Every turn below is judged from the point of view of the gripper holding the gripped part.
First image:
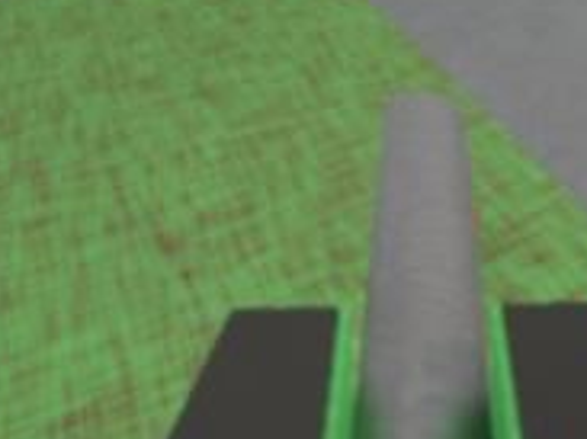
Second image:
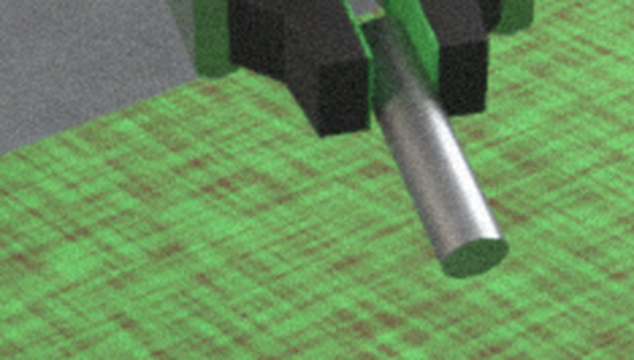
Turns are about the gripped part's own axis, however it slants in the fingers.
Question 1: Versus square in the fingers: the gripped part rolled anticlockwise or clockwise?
Clockwise
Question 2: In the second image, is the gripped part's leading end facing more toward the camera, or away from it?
Toward
